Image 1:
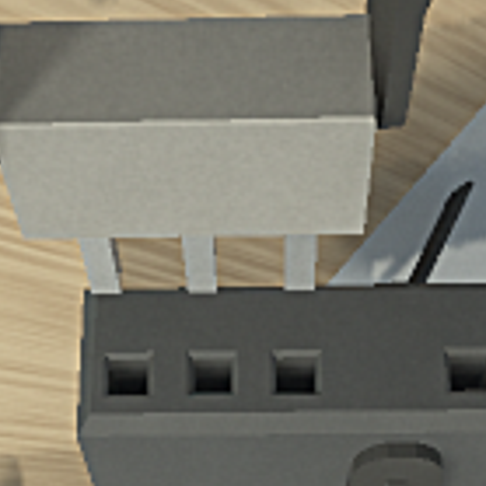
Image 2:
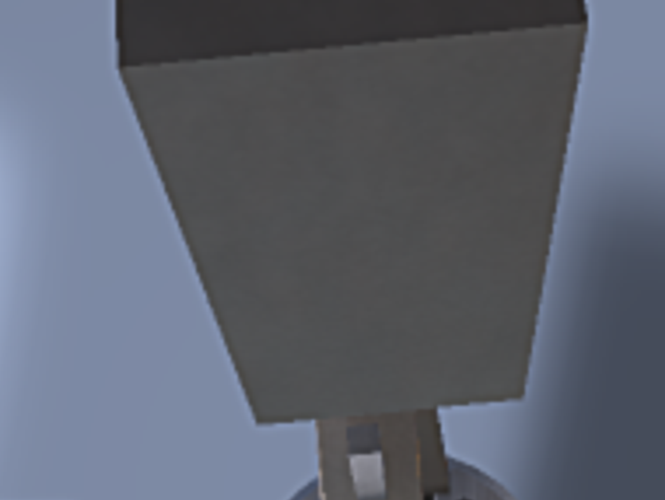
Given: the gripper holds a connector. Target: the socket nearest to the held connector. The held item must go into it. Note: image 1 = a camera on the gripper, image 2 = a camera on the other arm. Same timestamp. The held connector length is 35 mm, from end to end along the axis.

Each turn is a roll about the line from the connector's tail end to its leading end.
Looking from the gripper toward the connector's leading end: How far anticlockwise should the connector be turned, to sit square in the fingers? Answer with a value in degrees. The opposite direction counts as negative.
5

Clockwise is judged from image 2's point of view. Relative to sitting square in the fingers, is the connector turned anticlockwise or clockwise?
Anticlockwise
